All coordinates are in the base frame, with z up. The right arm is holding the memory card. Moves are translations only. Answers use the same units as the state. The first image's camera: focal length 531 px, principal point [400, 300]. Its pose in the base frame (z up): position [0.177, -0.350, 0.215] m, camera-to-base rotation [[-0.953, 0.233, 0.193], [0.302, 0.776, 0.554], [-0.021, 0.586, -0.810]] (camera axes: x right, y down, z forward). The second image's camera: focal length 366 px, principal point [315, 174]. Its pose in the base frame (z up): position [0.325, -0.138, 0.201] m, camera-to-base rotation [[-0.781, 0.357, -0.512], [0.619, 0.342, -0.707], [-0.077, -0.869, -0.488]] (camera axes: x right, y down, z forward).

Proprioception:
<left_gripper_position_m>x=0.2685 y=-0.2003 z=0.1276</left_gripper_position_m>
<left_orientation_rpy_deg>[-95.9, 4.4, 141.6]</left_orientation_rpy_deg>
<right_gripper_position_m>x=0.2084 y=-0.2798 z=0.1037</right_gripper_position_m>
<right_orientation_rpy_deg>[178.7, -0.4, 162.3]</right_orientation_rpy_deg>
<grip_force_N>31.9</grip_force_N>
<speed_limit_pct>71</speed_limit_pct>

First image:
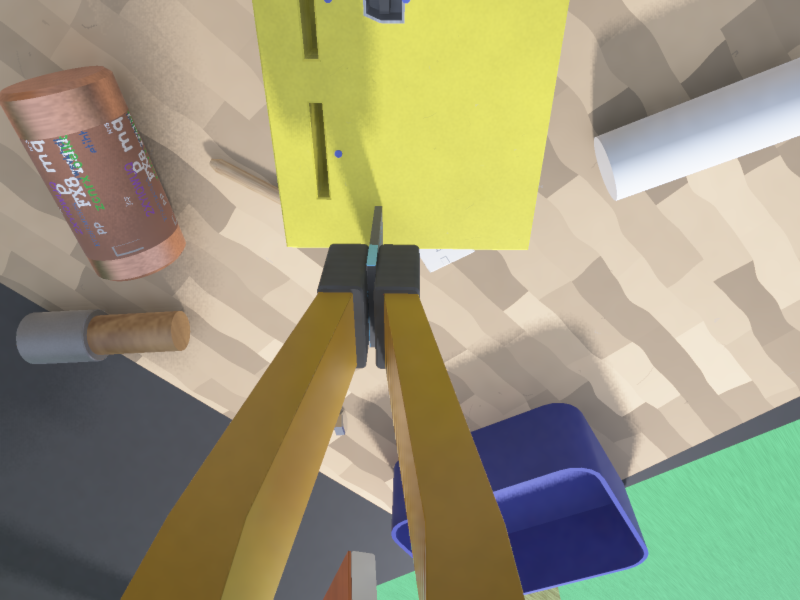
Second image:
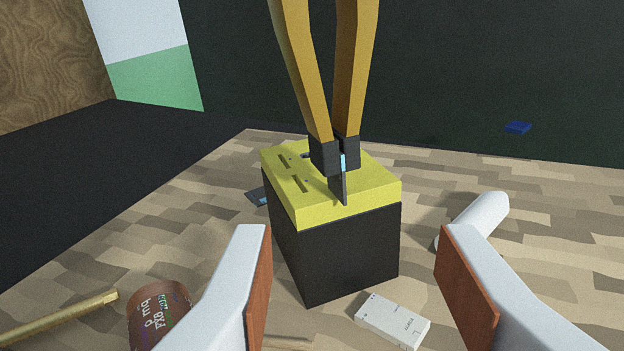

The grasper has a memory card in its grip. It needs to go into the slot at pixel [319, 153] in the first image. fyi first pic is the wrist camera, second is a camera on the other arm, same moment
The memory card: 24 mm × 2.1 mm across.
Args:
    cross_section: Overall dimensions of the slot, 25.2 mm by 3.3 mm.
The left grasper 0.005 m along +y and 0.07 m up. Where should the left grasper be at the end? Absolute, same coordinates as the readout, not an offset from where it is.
x=0.2685 y=-0.1953 z=0.1976
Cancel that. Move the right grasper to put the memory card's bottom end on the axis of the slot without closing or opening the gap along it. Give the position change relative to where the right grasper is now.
x=0.0062 y=-0.0298 z=0.0000
